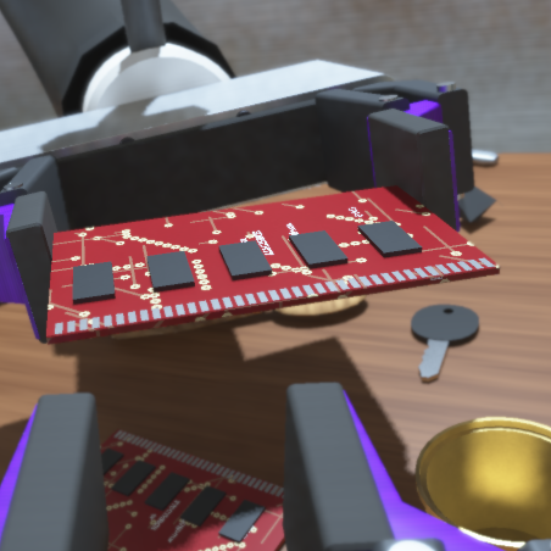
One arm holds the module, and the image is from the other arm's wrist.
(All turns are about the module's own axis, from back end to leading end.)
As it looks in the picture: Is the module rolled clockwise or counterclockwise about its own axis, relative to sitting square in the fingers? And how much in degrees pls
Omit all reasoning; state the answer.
clockwise, 6°
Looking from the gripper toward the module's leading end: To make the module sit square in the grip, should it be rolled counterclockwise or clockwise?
clockwise
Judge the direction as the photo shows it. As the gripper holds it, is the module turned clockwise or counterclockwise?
clockwise
